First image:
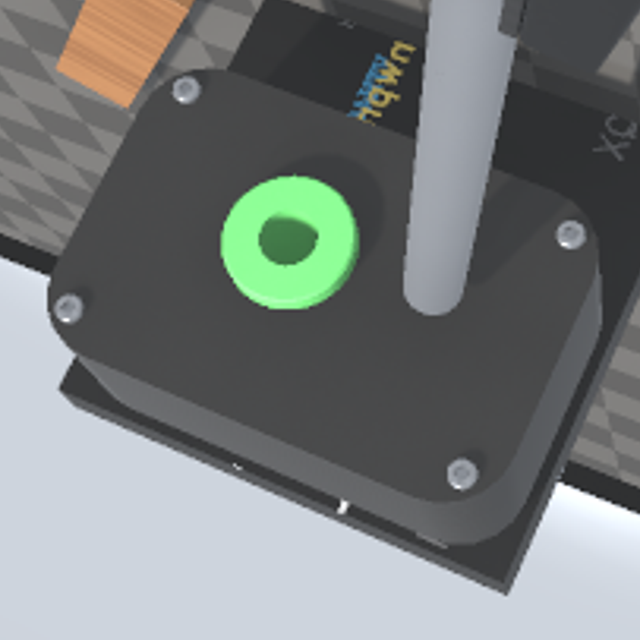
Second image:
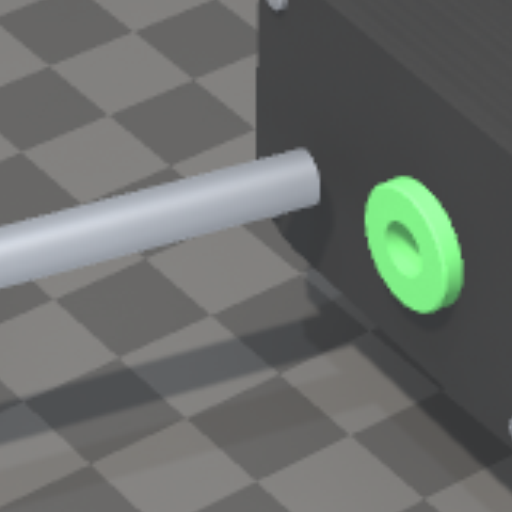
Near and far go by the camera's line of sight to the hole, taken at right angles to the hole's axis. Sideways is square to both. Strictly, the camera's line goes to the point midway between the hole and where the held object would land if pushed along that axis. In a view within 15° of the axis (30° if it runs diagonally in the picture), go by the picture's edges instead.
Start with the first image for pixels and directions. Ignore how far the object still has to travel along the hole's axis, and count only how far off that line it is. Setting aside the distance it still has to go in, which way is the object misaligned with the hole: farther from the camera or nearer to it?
Nearer
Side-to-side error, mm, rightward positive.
16.5 mm
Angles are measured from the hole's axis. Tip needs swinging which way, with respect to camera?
Toward the camera.
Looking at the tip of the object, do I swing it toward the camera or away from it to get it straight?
Toward
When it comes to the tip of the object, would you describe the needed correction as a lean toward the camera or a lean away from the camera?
Toward
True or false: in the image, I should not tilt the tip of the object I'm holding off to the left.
True
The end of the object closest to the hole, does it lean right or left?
It leans left.
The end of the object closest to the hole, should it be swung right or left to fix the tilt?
It should be swung right.
